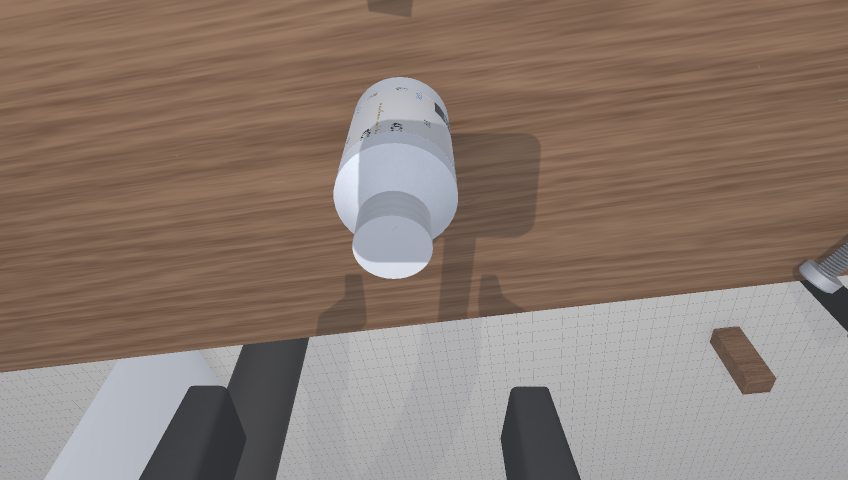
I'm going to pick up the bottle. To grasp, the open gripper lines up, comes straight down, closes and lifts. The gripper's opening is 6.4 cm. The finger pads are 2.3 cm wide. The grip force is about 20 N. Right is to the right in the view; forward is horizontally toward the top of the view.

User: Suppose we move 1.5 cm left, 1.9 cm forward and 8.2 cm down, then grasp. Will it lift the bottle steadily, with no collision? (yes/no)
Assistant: no

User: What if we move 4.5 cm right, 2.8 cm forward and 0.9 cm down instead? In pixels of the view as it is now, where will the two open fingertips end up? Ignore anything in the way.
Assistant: [428, 304] and [717, 306]

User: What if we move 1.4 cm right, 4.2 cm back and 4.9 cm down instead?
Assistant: [341, 361] and [511, 361]

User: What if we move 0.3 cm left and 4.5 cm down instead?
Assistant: [269, 287] and [473, 288]

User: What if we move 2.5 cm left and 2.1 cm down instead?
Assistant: [171, 347] and [405, 347]

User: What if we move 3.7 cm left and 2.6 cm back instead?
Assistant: [123, 470] and [360, 470]

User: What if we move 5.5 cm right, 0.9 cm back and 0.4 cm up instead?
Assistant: [467, 447] and [726, 447]
